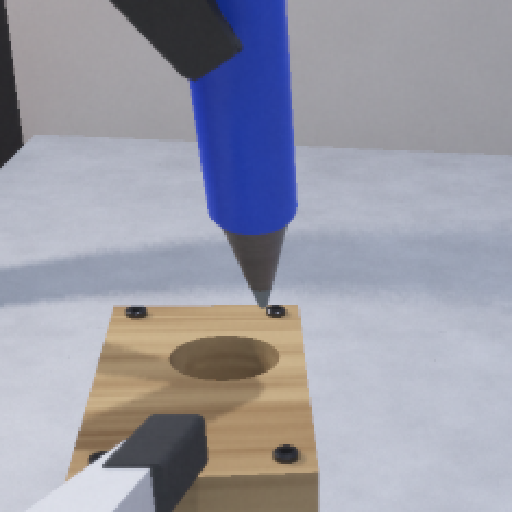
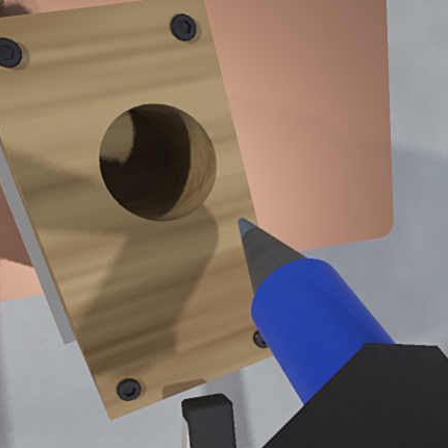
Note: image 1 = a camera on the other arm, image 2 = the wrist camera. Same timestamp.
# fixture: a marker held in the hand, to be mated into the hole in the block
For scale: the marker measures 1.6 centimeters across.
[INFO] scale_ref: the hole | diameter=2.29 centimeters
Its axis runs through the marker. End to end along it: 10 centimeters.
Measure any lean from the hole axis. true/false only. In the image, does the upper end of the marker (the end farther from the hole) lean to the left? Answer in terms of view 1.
true
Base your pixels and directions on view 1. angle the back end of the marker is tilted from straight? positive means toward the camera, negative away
+23°
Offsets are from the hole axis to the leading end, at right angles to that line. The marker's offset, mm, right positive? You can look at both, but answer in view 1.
8.0 mm
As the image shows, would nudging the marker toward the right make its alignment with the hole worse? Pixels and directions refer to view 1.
Yes
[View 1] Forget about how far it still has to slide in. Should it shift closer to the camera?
No
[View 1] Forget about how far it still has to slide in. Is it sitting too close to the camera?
Yes
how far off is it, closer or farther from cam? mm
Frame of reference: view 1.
closer, 12.1 mm
